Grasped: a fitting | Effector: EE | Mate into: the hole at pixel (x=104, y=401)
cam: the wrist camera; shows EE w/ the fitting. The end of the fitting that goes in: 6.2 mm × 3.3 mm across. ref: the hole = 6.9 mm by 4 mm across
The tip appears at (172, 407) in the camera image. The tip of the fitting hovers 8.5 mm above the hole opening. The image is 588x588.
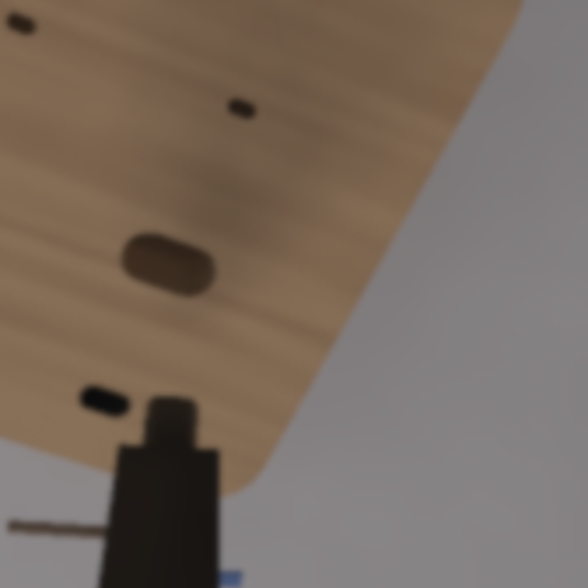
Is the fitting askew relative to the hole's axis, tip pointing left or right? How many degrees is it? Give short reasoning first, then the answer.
Tip at (172, 407)
20 mm back along its center line: (163, 526)
If it were straight, that would be at (181, 526)
The difference has a component of 17.7 px left
At about 10.21 px/mm, that's 17.7 / 10.21 = 1.7 mm
Its rear end leans asin(1.7 / 20) = 5° that way, so its tip points right
Final answer: 5° right
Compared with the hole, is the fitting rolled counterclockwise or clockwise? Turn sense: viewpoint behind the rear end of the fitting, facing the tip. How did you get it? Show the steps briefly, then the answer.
Across its tip, its midline runs from (146, 405) to (198, 408)
Matched to the hole, that would run from (148, 397) to (196, 416)
So it's rolled about 22° counterclockwise
Final answer: Counterclockwise
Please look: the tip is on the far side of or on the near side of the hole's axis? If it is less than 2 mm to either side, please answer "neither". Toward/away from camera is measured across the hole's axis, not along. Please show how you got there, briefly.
Tip at (172, 407), hole at (104, 401)
Gap along the axis ≈ 8.5 mm
Pushed straight in, it lands at (169, 366)
Its miss has a component of 33.4 px to the near side
Scale that way ≈ 6.79 px/mm
Offset = 33.4 / 6.79 = 4.9 mm
Final answer: Near side
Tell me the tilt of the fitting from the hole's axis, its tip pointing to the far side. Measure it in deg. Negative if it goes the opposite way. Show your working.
If it were straight, the fitting would be seen about 35° from end-on
It's seen about 35° from end-on
Its rear end leans 35 - 35 = 0°
Final answer: 0
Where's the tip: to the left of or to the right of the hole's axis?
Right
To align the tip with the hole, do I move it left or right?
Left
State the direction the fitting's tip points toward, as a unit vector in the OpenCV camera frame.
[0.10, -0.42, 0.90]
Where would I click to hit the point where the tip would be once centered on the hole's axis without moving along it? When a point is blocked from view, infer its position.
(103, 443)
